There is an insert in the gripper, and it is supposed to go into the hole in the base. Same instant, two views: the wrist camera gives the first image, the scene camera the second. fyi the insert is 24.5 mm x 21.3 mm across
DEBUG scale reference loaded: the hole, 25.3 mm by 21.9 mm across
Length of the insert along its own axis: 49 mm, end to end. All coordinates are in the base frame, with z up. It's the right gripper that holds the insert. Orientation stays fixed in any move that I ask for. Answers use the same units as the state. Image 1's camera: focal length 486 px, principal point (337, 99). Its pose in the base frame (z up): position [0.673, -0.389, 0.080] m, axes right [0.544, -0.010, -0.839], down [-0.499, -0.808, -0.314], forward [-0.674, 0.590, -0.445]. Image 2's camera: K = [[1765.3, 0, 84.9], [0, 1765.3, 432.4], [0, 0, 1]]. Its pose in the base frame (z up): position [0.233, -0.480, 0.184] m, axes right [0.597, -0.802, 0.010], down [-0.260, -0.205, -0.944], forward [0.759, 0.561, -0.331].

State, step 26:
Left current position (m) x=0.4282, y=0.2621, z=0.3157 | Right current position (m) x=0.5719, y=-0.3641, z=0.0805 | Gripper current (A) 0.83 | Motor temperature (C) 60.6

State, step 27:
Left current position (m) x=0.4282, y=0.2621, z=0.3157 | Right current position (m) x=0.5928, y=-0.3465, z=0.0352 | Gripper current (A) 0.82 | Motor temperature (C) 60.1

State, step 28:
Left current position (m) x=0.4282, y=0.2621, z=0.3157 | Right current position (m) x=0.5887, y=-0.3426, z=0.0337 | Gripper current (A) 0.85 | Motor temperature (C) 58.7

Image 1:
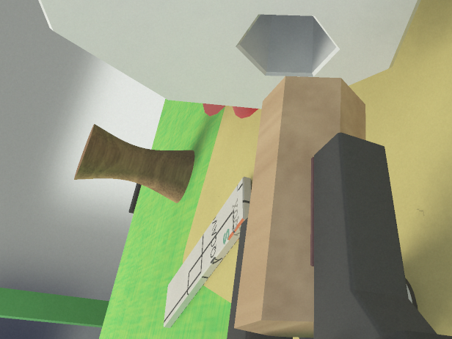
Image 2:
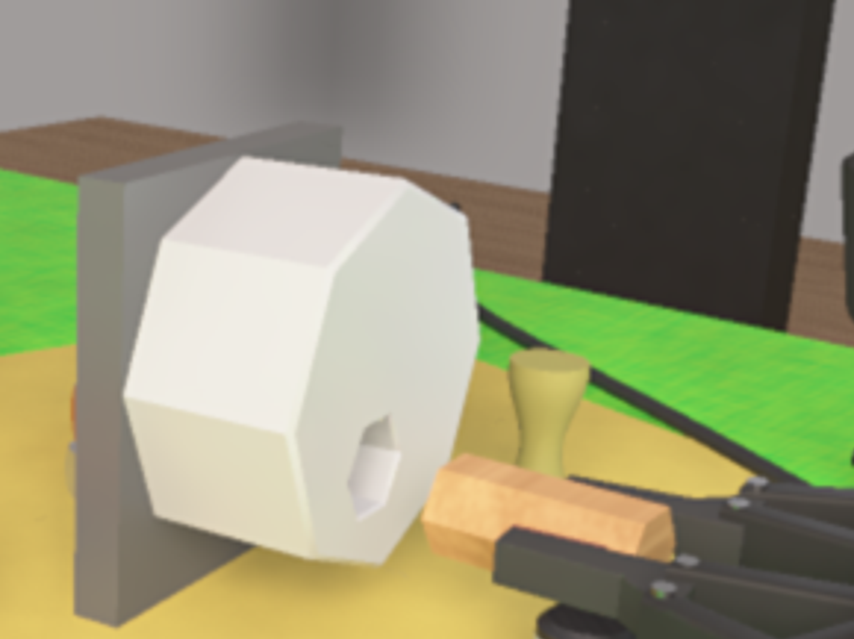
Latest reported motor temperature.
58.7 C
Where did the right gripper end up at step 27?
x=0.5928, y=-0.3465, z=0.0352
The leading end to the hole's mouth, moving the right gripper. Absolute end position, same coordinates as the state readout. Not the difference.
x=0.5848, y=-0.3250, z=0.0397
